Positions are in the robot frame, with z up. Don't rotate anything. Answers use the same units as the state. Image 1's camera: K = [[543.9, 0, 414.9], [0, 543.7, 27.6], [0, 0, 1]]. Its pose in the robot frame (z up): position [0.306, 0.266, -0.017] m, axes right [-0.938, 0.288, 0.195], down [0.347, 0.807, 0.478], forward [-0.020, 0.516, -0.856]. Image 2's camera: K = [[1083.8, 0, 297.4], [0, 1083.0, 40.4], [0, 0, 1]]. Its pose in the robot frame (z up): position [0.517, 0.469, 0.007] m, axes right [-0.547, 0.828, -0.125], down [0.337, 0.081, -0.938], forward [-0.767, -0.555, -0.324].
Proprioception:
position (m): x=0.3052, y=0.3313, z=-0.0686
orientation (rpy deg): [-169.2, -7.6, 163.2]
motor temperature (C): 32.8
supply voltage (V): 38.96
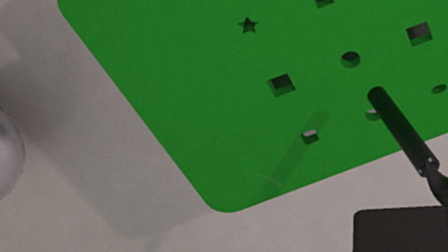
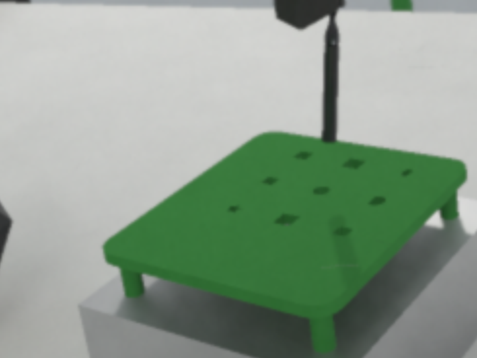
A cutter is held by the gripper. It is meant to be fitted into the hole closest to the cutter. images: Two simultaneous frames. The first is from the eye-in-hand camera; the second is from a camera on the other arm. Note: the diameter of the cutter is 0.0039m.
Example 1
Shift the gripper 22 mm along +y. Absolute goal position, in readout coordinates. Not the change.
x=0.3052, y=0.3533, z=-0.0686

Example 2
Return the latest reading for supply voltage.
38.96 V

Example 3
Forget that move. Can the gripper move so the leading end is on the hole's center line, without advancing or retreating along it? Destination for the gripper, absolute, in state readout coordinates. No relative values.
x=0.3085, y=0.3294, z=-0.0686
